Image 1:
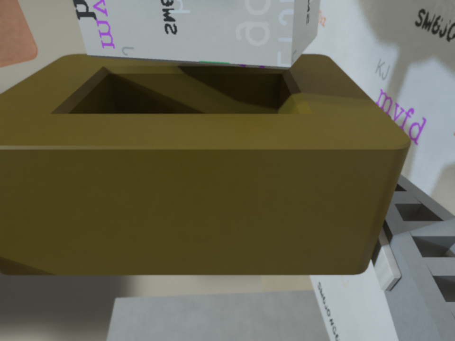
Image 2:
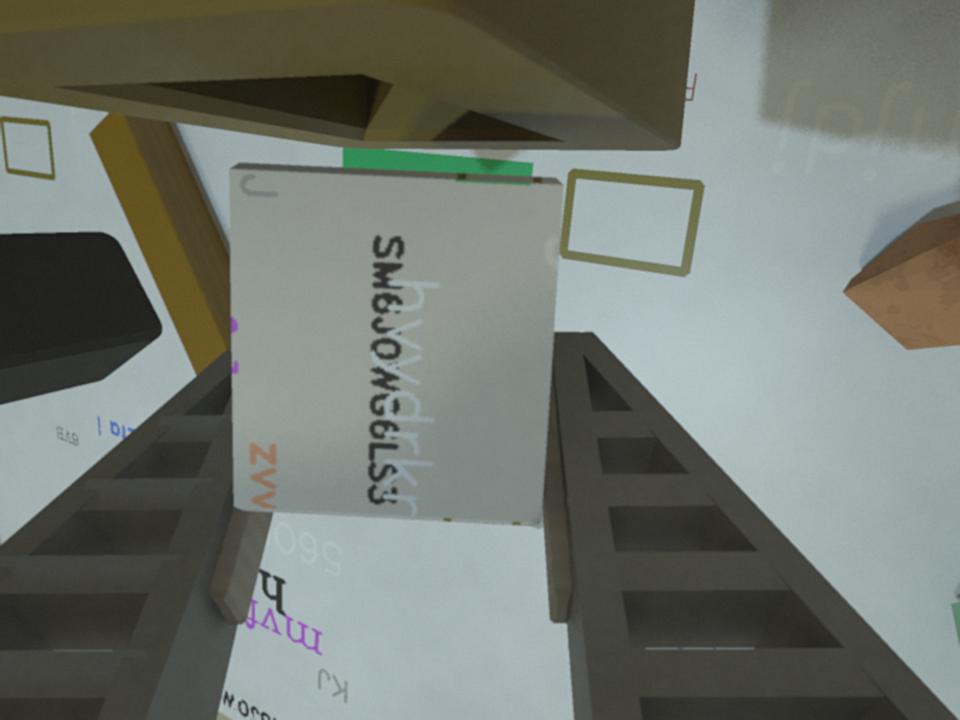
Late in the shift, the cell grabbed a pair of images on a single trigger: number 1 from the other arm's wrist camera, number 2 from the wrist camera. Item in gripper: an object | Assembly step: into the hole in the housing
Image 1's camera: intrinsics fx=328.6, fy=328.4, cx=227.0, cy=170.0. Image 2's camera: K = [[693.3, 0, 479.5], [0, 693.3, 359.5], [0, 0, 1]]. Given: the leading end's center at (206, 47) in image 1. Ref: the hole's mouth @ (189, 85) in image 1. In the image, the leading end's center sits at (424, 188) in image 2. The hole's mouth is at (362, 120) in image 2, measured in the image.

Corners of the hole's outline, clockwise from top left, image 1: (61, 110), (107, 67), (282, 67), (303, 110)
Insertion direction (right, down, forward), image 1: [0.00, 0.84, 0.55]
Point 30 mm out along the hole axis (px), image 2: (362, 385)
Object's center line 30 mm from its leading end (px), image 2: (415, 443)
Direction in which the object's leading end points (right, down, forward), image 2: [0.05, -0.98, -0.17]
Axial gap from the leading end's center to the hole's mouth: 7.0 mm
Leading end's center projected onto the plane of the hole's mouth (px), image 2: (425, 123)
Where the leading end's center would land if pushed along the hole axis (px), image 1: (207, 77)
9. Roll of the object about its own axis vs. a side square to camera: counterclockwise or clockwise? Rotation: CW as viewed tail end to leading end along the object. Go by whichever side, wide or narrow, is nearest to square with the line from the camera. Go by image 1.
Clockwise
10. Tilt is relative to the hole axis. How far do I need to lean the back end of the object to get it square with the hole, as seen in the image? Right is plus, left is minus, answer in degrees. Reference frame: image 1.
3°
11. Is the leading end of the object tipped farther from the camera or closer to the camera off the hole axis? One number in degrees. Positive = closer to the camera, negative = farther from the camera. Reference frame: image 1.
1
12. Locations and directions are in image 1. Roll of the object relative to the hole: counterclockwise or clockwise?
Clockwise
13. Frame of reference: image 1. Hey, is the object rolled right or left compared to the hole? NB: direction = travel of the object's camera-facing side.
Left
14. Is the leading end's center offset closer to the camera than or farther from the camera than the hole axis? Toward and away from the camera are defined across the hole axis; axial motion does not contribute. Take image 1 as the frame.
Farther
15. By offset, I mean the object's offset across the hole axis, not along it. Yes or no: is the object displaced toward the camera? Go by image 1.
No
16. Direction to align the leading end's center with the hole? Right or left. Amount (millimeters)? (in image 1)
Left, 4.4 mm
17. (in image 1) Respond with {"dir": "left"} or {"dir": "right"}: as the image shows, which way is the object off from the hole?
{"dir": "right"}
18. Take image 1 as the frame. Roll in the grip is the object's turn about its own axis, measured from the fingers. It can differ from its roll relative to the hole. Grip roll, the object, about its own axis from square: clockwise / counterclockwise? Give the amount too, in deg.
0°
